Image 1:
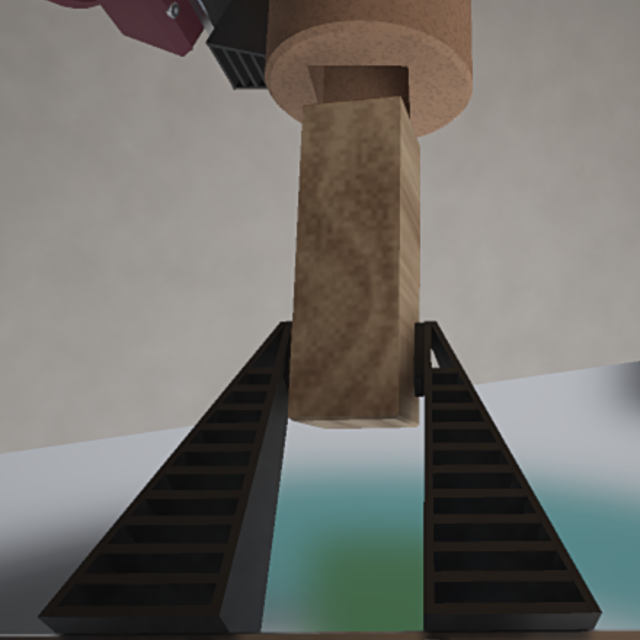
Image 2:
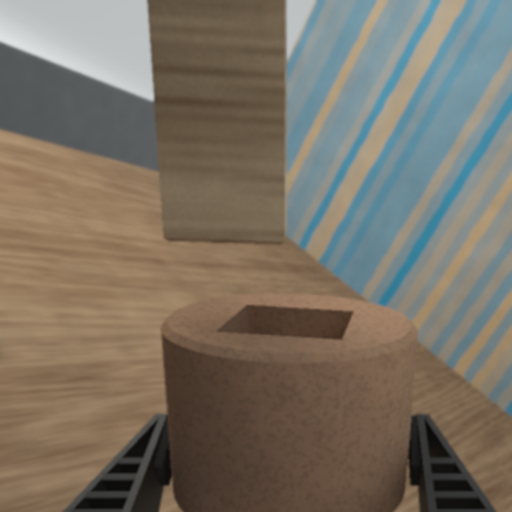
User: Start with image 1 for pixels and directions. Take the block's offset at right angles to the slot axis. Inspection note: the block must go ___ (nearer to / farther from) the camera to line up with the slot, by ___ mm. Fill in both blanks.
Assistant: Farther from, 14 mm
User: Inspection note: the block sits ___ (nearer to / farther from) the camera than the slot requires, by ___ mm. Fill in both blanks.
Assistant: Nearer to, 14 mm
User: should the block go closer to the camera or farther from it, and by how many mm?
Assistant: farther from the camera, 14 mm
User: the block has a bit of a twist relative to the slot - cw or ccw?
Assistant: ccw
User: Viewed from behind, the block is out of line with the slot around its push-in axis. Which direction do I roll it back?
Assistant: Clockwise
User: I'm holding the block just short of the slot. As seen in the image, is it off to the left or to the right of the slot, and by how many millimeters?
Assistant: To the right, 1 mm
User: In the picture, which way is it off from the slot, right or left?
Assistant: right
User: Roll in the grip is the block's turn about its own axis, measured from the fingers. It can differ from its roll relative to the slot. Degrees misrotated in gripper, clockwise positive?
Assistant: -10°
